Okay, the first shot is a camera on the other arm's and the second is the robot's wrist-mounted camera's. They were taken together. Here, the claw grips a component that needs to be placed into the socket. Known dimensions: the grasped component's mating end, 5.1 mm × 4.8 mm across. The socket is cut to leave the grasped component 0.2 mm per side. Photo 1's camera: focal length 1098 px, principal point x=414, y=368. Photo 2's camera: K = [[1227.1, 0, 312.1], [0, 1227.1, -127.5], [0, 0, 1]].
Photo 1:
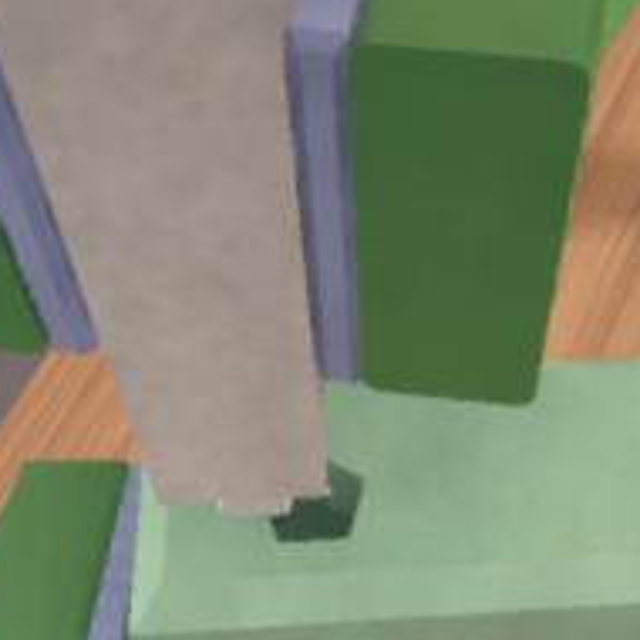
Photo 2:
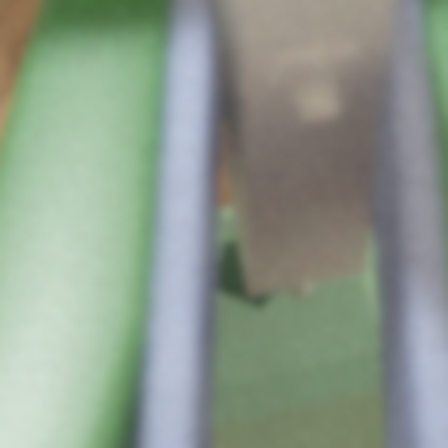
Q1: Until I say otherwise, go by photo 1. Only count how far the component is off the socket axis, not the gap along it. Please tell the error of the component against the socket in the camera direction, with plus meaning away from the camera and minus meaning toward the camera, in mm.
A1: +1.1 mm
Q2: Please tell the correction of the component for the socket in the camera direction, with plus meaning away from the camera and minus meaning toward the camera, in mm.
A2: -1.1 mm
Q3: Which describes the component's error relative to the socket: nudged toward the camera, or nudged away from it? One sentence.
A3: It's nudged away from the camera.
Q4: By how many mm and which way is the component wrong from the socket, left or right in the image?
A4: 2.6 mm left
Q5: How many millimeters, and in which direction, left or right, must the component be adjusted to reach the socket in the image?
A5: 2.6 mm, right
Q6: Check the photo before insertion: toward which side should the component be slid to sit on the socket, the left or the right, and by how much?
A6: The right, 2.6 mm
